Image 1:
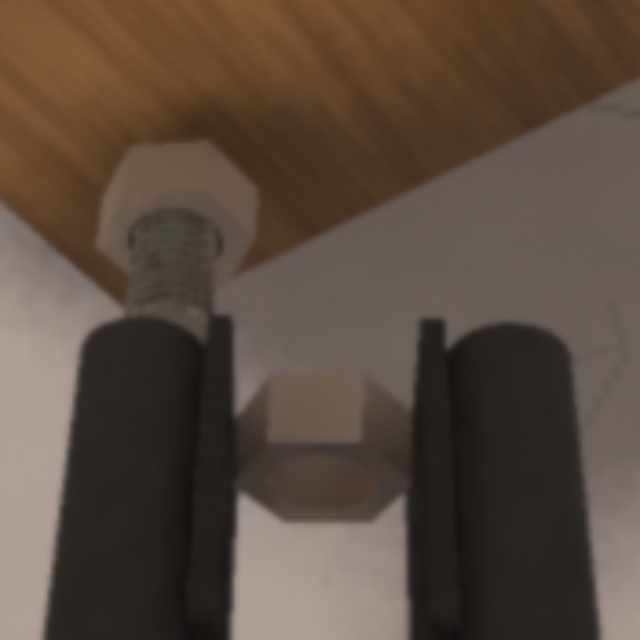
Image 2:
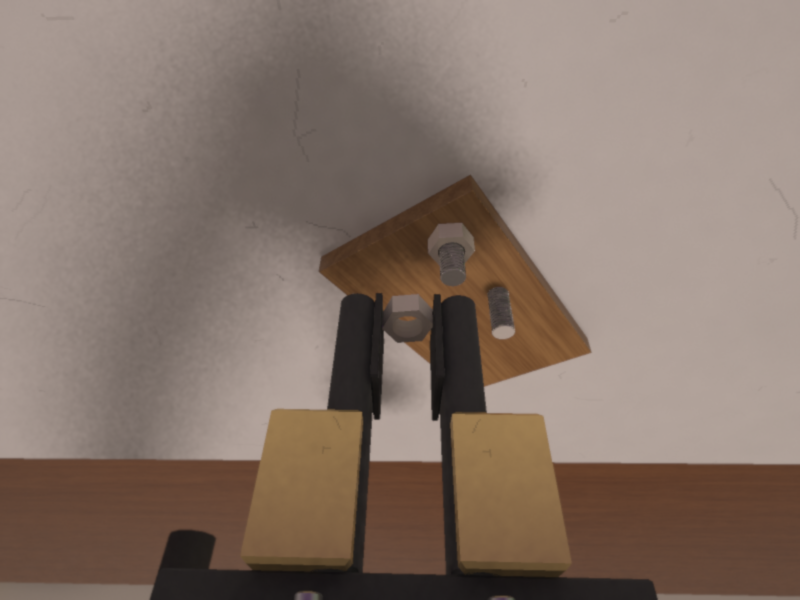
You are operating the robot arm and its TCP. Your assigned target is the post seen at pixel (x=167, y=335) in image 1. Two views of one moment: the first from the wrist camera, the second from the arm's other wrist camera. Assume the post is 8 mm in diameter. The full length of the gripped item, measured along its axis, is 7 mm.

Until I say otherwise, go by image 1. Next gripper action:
Swing the gripped item's rear end 6.7° toward the camera, pivoting on its leading end. Shift the gripped item 13.7 mm left and 3.4 mm away from the camera. Then slide it straight on.
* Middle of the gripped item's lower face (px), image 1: [324, 412]
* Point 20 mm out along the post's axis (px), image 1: [151, 521]
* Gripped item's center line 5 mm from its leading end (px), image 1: [322, 464]
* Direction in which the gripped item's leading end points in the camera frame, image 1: [0.04, -0.82, 0.57]
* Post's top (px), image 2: [453, 278]
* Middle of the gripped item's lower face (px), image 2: [407, 310]
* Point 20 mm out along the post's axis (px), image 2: [456, 331]
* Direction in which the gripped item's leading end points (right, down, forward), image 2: [-0.01, -0.68, 0.73]
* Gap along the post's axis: 10.7 mm
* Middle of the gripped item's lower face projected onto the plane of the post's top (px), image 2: [407, 283]
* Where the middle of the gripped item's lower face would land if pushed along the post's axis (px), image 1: [325, 316]
